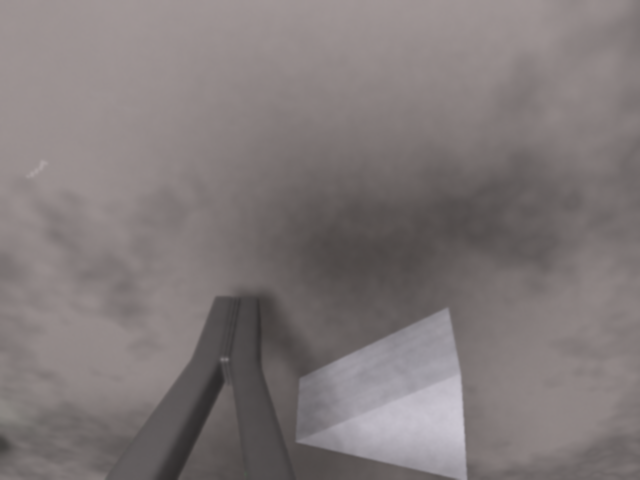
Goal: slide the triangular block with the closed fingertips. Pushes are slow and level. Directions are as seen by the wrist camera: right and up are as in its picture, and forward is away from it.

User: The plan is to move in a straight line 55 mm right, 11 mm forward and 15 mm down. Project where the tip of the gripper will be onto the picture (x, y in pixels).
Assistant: [466, 363]

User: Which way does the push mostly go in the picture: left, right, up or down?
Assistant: right

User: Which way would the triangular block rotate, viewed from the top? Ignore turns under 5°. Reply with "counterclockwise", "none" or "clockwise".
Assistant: clockwise
